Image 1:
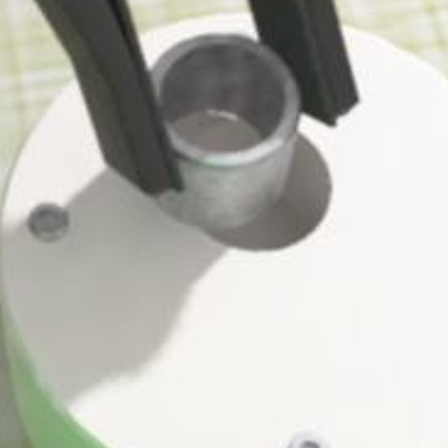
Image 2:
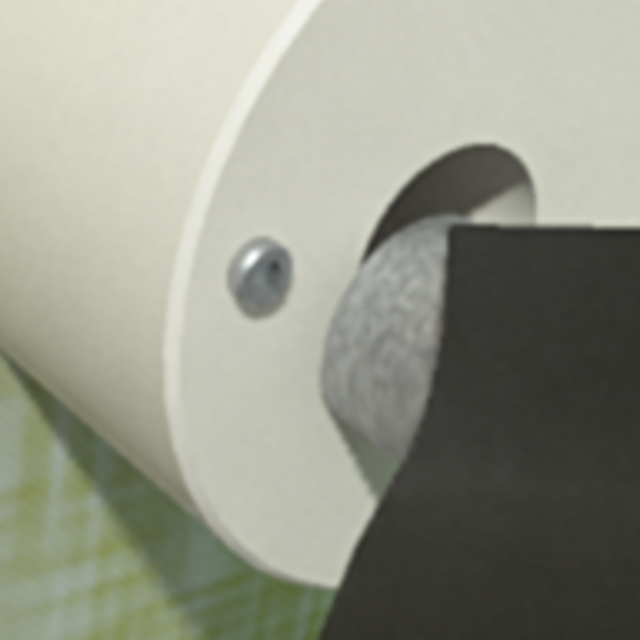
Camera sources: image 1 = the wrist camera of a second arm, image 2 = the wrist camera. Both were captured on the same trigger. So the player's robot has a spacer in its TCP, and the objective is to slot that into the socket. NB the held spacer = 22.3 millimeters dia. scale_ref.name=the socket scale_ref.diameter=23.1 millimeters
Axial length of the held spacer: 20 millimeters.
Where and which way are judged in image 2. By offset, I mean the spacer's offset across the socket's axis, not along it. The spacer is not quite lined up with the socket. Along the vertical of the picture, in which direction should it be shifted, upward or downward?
Upward
